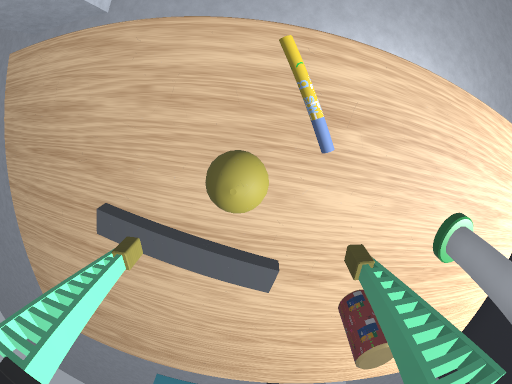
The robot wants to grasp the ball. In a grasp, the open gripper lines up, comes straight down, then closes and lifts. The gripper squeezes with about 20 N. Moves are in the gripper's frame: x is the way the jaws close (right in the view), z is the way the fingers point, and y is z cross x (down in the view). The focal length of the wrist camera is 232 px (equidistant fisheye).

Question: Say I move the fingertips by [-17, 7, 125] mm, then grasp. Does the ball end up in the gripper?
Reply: No.

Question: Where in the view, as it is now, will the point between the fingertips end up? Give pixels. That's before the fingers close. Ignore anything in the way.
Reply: [235, 186]

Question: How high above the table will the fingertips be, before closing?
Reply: 55 mm
